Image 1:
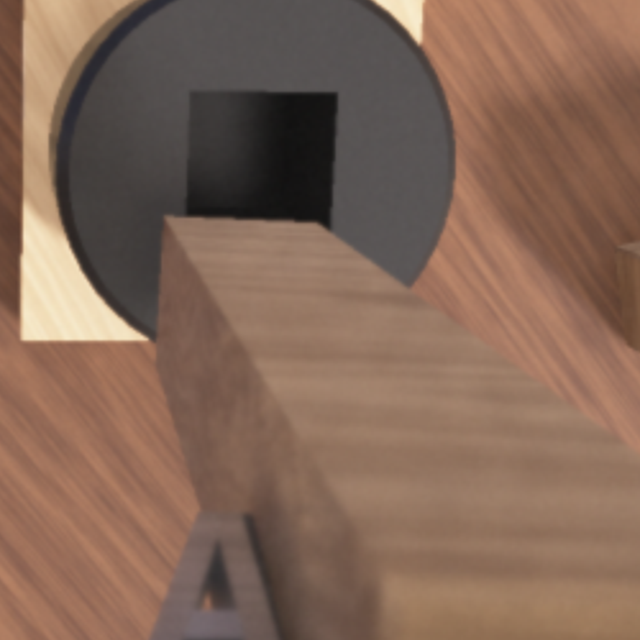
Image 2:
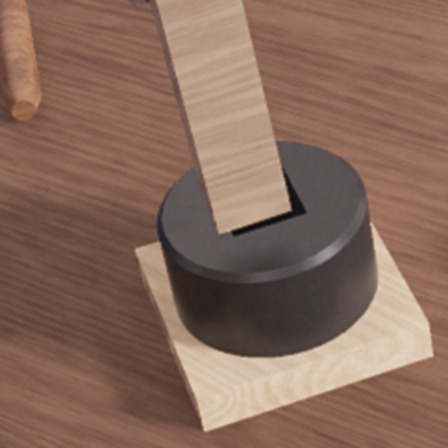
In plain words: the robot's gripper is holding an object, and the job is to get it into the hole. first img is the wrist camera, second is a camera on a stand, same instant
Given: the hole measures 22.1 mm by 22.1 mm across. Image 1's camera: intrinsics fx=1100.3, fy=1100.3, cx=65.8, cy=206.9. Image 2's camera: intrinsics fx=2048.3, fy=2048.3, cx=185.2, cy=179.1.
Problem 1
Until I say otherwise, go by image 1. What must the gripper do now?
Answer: Tilt the object's rear end 2° right, pivoting on its tip. Move the object 6.7 mm right and 15.6 mm toward the top of the picture. Then push it straight in.
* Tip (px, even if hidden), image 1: (234, 293)
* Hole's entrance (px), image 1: (261, 166)
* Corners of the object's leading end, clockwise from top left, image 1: (168, 221), (310, 227), (298, 364), (160, 358)
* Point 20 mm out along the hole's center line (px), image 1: (295, 184)
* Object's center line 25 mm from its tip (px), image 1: (270, 344)
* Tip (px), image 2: (245, 201)
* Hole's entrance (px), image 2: (259, 202)
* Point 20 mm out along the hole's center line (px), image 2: (248, 148)
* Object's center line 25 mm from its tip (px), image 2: (228, 132)
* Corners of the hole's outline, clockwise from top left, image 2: (211, 191), (283, 168), (307, 213), (233, 237)
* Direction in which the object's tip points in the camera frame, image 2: [0.21, 0.75, 0.63]
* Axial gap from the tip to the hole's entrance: 15.3 mm
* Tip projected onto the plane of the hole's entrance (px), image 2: (254, 242)
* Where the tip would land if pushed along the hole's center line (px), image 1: (214, 269)
